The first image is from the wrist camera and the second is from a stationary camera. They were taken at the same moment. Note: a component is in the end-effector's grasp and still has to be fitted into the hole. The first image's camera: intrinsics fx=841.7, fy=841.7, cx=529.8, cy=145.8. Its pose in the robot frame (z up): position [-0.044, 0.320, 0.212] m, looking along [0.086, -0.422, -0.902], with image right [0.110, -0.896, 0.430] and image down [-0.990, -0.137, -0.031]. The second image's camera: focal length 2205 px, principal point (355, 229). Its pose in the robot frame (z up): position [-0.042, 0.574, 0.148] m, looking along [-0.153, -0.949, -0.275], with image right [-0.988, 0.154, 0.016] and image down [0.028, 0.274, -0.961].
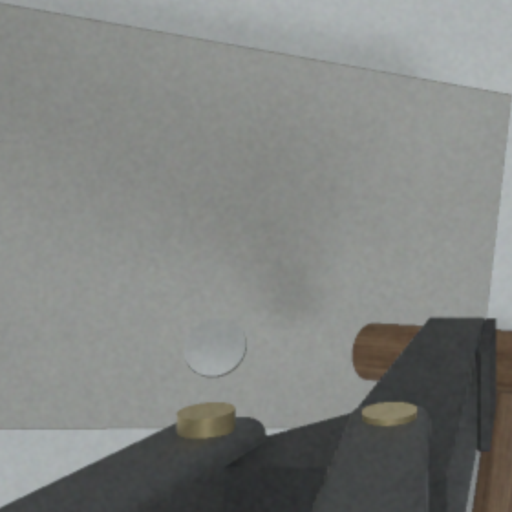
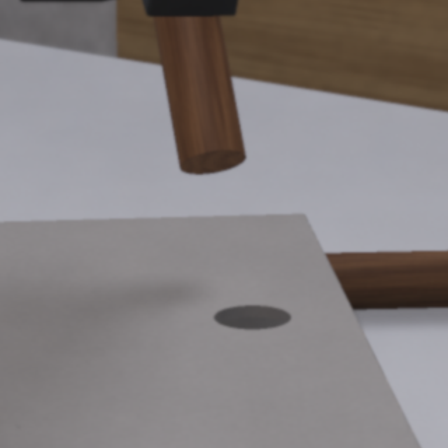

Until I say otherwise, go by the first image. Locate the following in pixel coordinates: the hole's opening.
(216, 347)

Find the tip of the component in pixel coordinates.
(370, 351)

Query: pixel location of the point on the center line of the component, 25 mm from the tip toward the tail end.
(498, 361)

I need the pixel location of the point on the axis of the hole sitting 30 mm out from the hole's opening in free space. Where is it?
(236, 388)

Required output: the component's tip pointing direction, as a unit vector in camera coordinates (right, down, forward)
[-0.87, 0.06, 0.49]

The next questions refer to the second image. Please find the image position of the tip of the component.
(213, 162)

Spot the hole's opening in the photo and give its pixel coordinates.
(252, 317)

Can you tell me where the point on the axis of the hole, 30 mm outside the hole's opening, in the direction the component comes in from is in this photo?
(253, 91)

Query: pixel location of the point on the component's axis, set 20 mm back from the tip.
(189, 30)

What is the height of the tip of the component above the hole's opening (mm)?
15.1 mm

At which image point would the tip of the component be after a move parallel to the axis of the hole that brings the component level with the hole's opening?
(213, 267)

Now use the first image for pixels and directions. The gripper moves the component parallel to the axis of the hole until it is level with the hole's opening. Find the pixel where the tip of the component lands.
(349, 335)

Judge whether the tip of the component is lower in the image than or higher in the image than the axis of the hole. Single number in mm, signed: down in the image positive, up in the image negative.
-0.2

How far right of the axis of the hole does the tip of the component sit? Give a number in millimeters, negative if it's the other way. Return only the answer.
22.9

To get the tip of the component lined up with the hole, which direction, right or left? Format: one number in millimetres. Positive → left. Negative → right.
22.9

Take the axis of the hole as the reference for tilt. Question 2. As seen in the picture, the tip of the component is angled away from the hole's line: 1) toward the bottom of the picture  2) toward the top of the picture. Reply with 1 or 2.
1

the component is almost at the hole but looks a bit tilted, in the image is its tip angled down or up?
its tip is angled down.

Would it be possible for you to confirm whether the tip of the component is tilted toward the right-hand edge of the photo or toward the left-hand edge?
It is tilted toward the left-hand edge.
